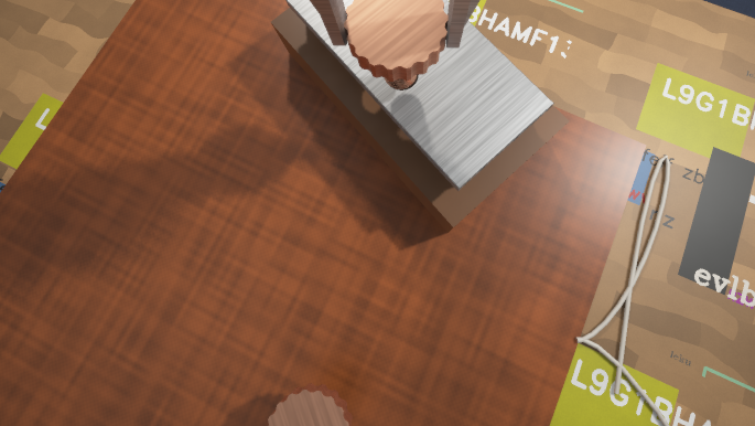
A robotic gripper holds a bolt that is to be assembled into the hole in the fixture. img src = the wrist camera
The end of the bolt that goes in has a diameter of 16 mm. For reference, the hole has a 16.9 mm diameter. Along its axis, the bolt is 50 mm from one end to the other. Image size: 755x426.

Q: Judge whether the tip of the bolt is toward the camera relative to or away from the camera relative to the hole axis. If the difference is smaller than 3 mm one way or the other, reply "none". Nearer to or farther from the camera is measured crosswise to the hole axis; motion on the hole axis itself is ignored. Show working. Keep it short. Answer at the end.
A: Leading end at (400, 74), hole at (401, 74)
Gap along the axis ≈ 12.5 mm
Pushed straight in, it lands at (400, 84)
Its miss has a component of 9.6 px toward the camera
Scale that way ≈ 1.87 px/mm
Offset = 9.6 / 1.87 = 5.1 mm
So: Toward
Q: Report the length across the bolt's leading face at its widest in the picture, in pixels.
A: 31 px
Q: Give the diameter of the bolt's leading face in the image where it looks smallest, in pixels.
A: 28 px
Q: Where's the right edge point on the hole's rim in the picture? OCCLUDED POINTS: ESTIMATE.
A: (418, 73)
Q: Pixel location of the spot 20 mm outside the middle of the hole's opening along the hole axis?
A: (400, 57)
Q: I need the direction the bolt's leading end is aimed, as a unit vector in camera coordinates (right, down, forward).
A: [0.03, 0.28, 0.96]
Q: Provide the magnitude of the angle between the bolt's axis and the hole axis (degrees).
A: 0 deg
